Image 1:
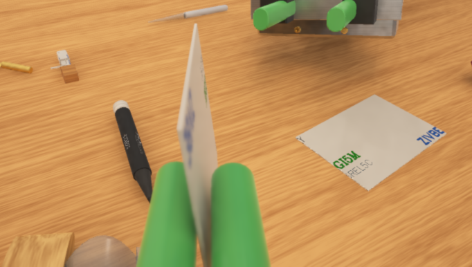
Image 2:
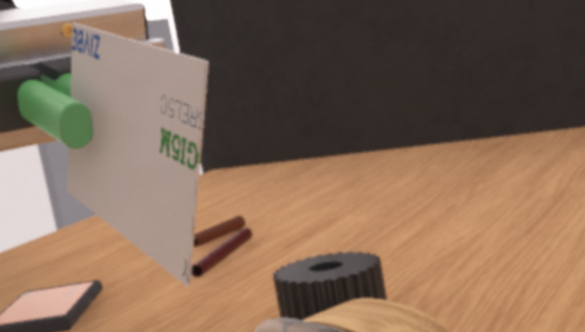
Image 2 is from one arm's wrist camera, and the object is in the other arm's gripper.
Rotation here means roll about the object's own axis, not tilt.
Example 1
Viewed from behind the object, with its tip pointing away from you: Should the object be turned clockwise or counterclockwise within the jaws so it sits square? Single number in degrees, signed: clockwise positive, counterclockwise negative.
9

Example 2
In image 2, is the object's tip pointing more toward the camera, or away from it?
toward

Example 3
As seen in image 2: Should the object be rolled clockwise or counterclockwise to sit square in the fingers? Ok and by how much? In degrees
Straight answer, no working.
counterclockwise, 9°

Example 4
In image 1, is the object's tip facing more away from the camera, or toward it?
away
